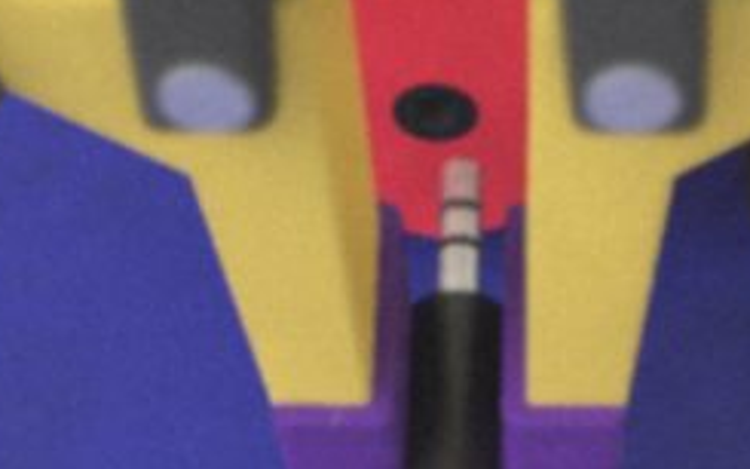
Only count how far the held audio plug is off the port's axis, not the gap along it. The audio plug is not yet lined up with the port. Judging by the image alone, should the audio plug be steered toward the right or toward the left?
Toward the left
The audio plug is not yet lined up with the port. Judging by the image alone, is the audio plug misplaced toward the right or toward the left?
Toward the right
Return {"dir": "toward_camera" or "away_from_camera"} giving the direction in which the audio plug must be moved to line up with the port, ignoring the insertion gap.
{"dir": "away_from_camera"}
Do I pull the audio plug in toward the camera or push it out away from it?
Push it out away from the camera, 2.5 mm.
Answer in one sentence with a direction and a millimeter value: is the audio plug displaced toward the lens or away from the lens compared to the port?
It is displaced 2.5 mm toward the lens.
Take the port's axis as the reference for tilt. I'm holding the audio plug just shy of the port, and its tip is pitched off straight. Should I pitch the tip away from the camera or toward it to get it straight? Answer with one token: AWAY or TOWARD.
AWAY
